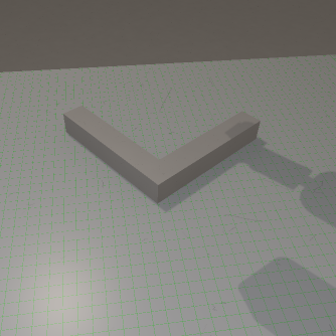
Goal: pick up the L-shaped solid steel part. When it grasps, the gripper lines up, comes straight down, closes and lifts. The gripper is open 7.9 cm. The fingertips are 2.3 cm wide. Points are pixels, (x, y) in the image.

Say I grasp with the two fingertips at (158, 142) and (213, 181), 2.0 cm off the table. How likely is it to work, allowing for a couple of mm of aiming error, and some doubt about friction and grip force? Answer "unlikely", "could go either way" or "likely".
could go either way
